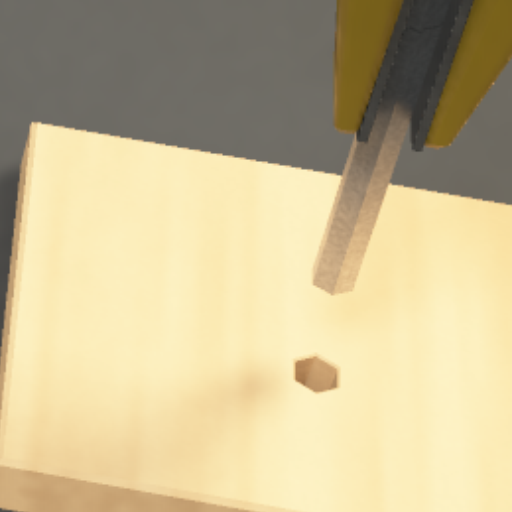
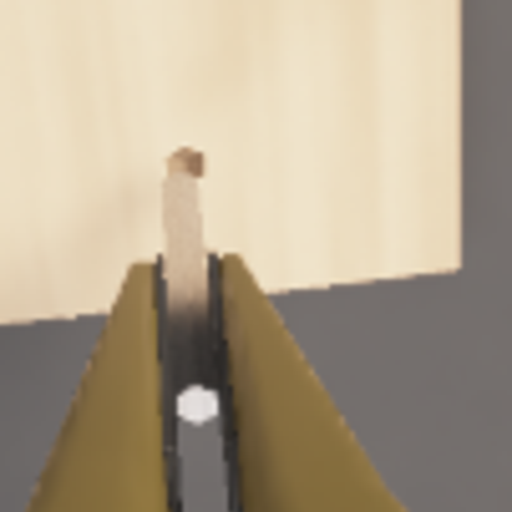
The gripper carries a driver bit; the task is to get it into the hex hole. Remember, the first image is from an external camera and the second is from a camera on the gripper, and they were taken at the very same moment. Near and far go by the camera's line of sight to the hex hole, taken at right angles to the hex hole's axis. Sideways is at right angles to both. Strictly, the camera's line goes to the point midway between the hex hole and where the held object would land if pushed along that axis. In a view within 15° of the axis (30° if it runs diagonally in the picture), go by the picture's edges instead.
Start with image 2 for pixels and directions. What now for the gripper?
Swing the driver bit's rear end 3.2° farther from the camera, pivoting on its tip. Move the driver bit 1.0 mm right and 3.3 mm farther from the camera. Then guide it straight in.
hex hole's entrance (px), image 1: (316, 373)
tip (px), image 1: (331, 281)
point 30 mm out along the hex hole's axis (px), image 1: (404, 157)
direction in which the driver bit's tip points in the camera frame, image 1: [-0.06, 0.72, 0.70]
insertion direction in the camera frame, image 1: [-0.08, 0.67, 0.74]
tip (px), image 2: (180, 188)
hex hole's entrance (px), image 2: (186, 166)
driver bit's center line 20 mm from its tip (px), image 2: (187, 287)
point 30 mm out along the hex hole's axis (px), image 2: (209, 324)
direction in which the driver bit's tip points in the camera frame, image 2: [-0.06, -0.52, 0.85]
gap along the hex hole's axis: 9.7 mm
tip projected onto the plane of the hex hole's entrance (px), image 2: (173, 143)
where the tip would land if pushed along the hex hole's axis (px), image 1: (305, 347)

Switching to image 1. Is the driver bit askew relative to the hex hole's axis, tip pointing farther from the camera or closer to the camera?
closer

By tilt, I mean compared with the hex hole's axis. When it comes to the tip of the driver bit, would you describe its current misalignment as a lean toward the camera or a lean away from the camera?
Toward

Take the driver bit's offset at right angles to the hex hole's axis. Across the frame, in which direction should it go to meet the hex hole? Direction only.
right
